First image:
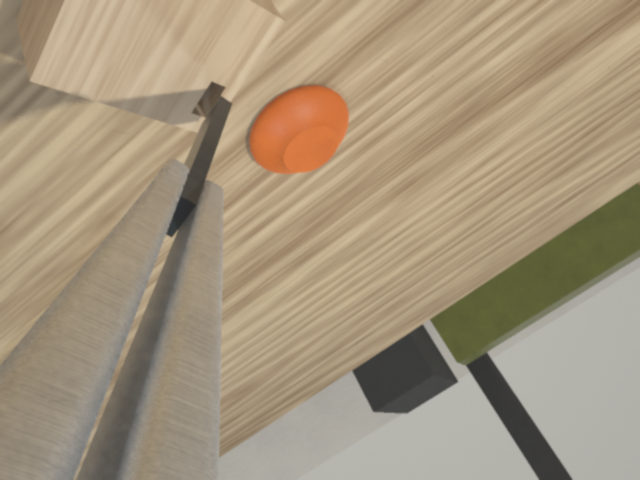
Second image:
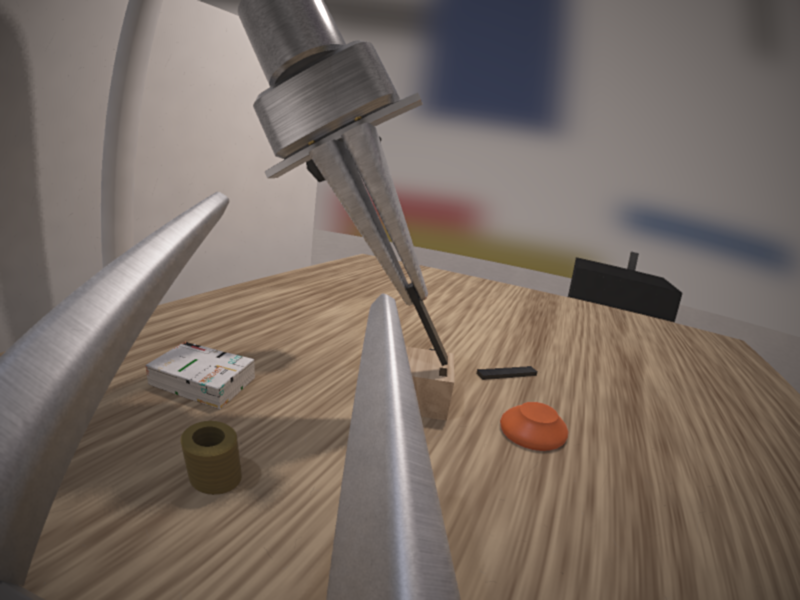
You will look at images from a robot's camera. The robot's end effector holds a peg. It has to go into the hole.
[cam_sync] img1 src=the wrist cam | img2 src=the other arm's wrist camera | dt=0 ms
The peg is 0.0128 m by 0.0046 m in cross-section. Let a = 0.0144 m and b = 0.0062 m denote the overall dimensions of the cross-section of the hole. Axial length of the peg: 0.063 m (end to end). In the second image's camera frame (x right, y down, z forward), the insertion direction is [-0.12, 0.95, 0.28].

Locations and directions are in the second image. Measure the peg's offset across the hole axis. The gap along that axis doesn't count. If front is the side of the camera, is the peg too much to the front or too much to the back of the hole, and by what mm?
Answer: Too much to the back, 0.7 mm.

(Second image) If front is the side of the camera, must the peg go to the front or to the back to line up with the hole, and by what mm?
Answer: To the front, 0.7 mm.

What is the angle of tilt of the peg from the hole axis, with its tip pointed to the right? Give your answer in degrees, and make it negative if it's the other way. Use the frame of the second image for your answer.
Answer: 31
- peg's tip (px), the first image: (217, 113)
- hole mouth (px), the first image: (208, 100)
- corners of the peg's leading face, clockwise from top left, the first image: (220, 95), (232, 103), (213, 130), (201, 123)
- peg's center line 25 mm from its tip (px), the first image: (203, 147)
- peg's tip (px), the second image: (445, 361)
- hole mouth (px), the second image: (443, 372)
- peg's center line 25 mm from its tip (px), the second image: (431, 332)
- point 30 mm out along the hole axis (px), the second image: (449, 334)
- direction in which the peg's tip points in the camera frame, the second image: [0.41, 0.88, 0.22]
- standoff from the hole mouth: 8.4 mm
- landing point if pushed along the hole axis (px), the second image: (443, 371)
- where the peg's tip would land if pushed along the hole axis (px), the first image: (209, 98)

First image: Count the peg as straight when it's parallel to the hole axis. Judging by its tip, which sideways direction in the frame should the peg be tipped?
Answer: Left

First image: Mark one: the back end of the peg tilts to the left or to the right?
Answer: left
